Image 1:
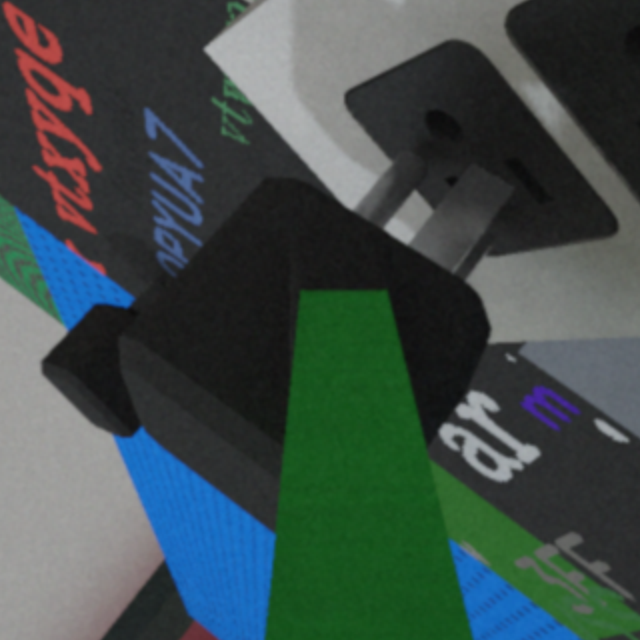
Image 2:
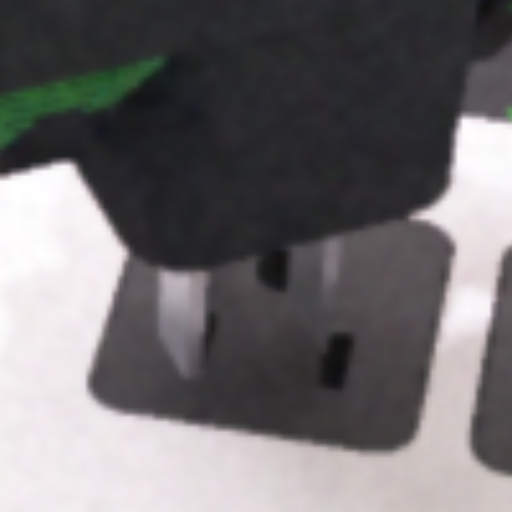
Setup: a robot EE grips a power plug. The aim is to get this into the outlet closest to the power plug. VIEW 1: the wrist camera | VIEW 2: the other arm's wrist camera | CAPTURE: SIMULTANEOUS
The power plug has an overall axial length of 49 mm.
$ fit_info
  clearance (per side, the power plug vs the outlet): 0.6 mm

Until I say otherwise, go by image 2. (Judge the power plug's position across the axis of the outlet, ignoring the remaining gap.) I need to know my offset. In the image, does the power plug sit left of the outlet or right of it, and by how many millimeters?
Left of it, 4.9 mm

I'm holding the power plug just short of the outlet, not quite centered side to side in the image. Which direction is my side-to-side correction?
Rightward.

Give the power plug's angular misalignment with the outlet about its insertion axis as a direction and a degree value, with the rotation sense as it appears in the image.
anticlockwise 34 deg

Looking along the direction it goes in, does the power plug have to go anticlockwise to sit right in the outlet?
No

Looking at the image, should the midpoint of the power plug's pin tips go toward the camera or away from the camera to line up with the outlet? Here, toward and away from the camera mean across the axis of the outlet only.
away

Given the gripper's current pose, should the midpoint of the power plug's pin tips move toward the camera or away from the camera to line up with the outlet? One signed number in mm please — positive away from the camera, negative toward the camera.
1.0
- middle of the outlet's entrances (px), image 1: [471, 160]
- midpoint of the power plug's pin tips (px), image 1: [452, 183]
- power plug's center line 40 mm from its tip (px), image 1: [272, 410]
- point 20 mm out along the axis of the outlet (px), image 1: [386, 268]
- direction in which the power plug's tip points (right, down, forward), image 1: [0.60, -0.69, 0.40]
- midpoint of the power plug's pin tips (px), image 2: [221, 305]
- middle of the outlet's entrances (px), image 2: [275, 312]
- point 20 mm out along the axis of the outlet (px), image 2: [289, 139]
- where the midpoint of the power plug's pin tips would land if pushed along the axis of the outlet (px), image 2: [220, 316]
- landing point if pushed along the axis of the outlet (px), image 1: [457, 176]

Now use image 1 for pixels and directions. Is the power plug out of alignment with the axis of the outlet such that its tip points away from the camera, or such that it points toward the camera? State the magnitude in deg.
0 degrees

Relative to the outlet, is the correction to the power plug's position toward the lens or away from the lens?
Toward the lens

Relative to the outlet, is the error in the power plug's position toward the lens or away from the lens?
Away from the lens
